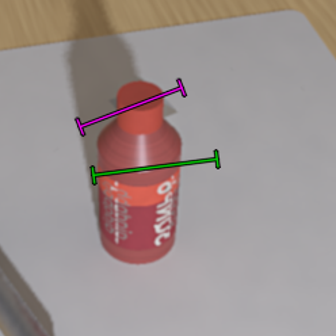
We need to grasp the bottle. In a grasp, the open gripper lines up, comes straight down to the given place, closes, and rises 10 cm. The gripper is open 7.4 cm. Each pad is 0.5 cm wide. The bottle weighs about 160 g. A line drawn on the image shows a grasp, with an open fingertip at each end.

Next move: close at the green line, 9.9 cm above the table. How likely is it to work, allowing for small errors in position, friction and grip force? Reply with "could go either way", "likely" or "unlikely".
unlikely
